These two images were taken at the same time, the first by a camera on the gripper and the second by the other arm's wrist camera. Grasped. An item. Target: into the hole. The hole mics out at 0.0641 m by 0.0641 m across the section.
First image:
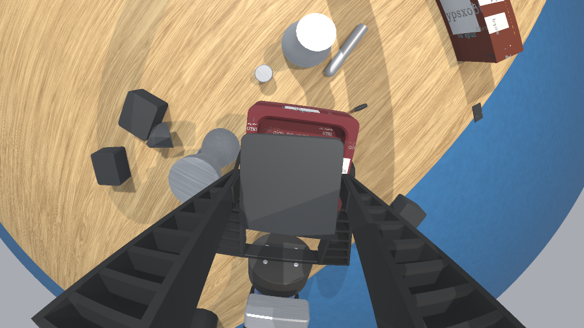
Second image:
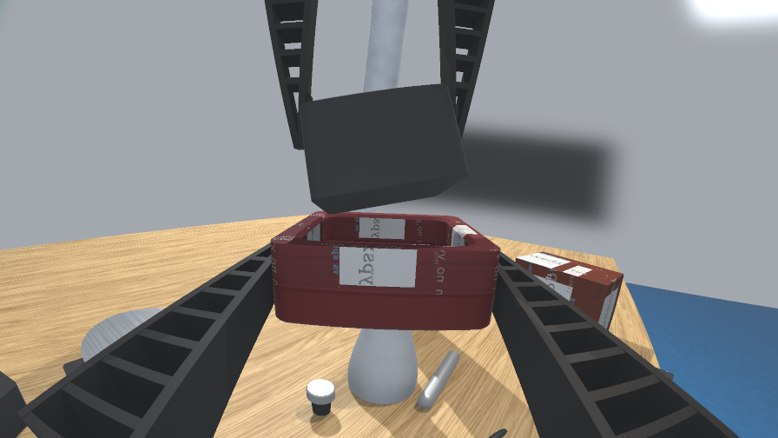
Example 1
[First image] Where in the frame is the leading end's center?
[297, 176]
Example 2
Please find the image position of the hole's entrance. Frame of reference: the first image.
[298, 164]
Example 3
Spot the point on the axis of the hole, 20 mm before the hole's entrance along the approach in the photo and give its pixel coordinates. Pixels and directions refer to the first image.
[298, 175]
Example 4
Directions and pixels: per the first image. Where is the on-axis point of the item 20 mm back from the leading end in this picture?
[292, 182]
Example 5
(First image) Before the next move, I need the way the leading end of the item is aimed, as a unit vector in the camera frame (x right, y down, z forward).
[0.18, -0.13, 0.98]
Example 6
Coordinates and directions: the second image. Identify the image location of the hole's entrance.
[386, 225]
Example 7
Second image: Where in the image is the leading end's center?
[387, 197]
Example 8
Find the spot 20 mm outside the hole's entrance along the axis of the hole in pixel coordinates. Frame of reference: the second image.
[387, 180]
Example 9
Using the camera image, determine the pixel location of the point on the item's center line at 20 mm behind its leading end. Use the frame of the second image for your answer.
[379, 153]
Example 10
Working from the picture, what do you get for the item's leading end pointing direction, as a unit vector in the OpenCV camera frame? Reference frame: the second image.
[0.18, 0.98, -0.06]
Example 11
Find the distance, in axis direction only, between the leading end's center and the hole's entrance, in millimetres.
12.9 mm
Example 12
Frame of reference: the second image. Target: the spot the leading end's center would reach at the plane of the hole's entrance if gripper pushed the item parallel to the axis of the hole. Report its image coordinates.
[386, 227]
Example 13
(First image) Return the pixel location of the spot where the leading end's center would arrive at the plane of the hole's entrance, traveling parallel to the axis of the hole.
[297, 169]
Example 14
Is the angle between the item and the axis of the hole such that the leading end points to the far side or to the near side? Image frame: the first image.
far side
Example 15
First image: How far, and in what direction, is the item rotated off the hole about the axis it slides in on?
5 degrees counterclockwise
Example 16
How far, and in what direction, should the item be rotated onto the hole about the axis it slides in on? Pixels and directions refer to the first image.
5 degrees clockwise
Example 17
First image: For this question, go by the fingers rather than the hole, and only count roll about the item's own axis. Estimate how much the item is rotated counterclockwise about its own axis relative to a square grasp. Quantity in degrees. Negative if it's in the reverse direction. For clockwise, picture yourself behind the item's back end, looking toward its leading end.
-1
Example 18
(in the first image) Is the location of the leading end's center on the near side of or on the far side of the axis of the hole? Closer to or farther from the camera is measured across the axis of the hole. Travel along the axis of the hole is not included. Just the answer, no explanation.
far side
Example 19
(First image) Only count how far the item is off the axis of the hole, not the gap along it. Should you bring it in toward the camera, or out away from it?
In toward the camera
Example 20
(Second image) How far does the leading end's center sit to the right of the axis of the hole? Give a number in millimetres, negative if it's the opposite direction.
0.0
